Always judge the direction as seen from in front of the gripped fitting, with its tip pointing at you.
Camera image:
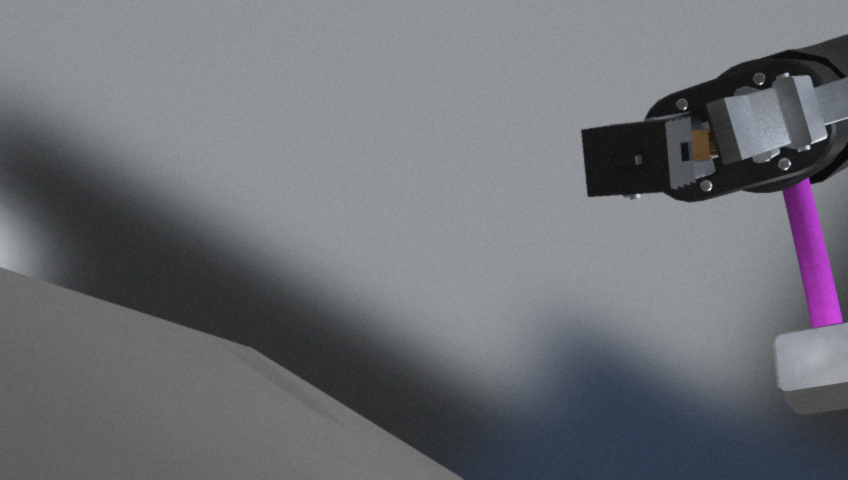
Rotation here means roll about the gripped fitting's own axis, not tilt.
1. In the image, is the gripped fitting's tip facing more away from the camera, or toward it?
Toward

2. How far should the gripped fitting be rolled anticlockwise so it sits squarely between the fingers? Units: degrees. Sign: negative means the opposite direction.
12

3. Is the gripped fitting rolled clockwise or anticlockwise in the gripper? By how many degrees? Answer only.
12° clockwise
